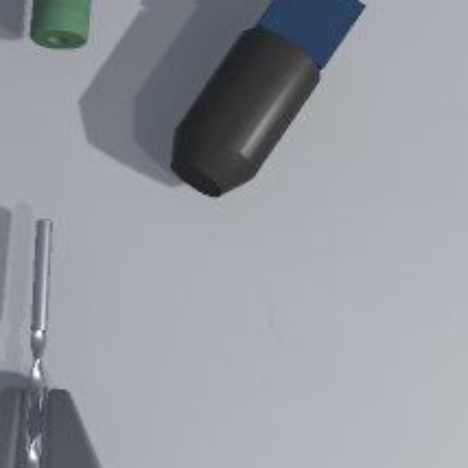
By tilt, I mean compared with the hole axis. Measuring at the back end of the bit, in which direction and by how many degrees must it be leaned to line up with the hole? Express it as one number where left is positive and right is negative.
+2°

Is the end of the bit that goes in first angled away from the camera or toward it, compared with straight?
away

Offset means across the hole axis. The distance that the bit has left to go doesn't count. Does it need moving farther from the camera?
No.

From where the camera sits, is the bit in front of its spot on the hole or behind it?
behind

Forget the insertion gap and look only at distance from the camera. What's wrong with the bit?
Too far from the camera.
